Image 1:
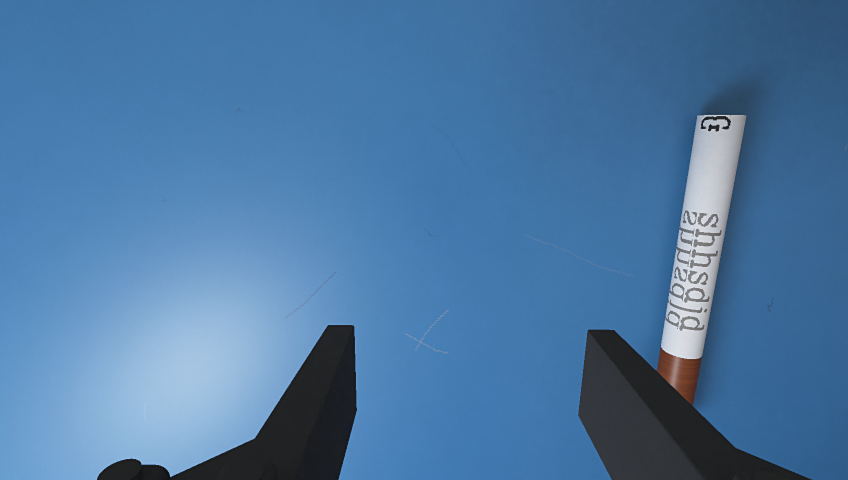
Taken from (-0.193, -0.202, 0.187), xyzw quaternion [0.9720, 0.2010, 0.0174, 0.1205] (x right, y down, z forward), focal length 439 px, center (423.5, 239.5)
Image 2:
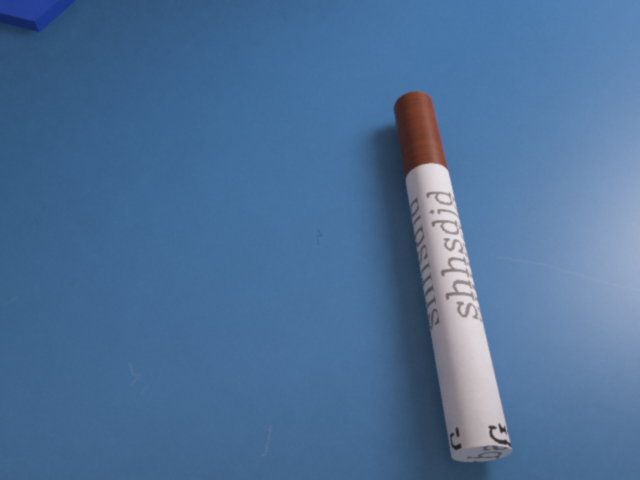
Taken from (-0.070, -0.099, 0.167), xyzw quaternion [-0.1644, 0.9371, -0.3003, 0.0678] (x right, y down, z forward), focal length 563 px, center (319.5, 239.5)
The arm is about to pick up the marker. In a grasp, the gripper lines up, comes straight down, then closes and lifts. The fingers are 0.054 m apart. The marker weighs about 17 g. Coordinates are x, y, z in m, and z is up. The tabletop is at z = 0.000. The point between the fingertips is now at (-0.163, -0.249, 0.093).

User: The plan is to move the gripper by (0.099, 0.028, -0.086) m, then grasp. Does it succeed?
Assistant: Yes.

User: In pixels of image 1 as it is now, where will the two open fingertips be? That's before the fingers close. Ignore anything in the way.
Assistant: (624, 294) and (750, 296)

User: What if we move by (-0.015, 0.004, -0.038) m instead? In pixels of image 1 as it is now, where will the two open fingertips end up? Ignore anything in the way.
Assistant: (336, 280) and (507, 282)

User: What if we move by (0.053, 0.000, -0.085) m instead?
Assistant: (500, 310) and (624, 313)

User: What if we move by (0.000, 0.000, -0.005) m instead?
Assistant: (359, 358) and (575, 362)

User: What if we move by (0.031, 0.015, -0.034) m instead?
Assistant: (482, 307) and (656, 310)

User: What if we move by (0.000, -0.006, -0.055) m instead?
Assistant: (374, 303) and (523, 305)
